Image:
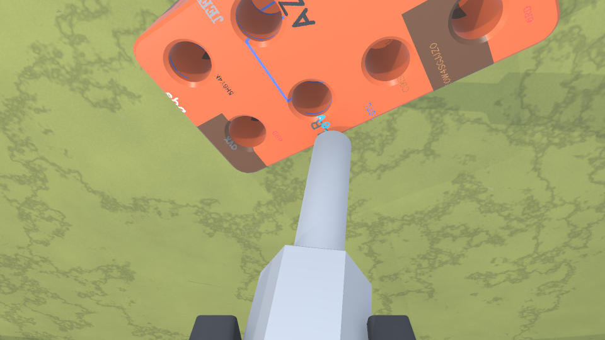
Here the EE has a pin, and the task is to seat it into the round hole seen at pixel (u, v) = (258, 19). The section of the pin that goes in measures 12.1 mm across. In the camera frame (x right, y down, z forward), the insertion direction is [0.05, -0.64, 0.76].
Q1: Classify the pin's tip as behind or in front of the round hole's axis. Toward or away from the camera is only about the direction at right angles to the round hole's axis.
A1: Behind

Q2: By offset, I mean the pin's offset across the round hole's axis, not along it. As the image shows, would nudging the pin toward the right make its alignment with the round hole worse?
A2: Yes

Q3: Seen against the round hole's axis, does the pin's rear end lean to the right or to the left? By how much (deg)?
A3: Left, 5 deg
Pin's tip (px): (332, 146)
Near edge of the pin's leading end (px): (335, 130)
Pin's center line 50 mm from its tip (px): (315, 277)
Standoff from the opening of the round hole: 3 mm
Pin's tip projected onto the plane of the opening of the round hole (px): (332, 141)
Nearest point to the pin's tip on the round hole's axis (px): (256, 23)
